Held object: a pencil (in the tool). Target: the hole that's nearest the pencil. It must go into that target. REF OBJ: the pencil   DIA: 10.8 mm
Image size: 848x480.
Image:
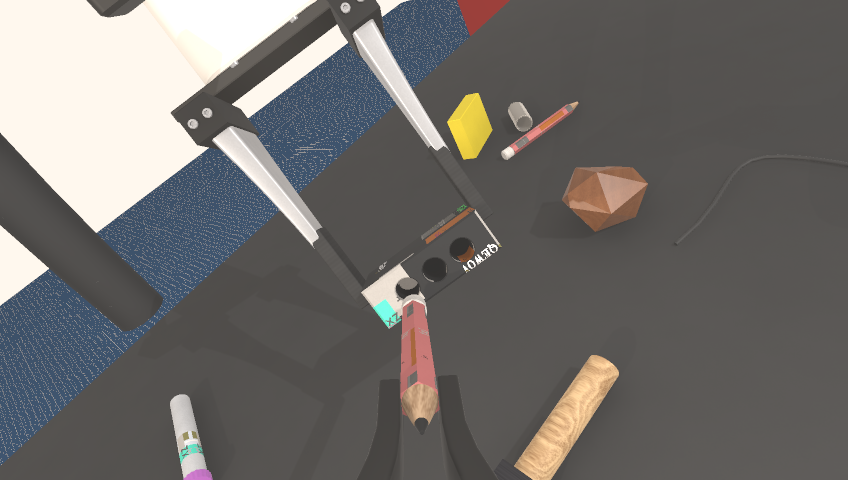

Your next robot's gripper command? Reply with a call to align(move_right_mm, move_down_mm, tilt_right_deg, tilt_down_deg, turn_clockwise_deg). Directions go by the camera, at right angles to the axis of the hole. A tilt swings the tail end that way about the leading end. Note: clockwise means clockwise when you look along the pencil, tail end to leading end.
align(-2.6, -4.7, 0, 0, 0)
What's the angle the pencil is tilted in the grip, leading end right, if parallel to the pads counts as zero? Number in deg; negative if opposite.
0
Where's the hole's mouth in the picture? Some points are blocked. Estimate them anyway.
(407, 289)
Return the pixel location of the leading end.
(413, 305)
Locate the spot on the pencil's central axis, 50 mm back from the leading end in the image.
(416, 343)
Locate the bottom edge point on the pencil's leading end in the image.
(413, 315)
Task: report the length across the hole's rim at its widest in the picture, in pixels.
24 px
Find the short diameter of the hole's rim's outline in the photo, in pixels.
24 px
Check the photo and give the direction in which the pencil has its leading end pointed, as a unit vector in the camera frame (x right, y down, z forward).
[-0.04, -0.12, 0.99]
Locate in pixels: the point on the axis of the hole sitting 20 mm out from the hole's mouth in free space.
(407, 300)
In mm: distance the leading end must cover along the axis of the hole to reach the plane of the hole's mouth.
Unclear from nearly end-on: probably 0 to 23 mm. A side view would settle it.
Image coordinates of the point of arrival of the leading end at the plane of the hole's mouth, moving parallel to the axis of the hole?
(413, 299)
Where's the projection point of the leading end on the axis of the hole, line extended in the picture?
(407, 295)
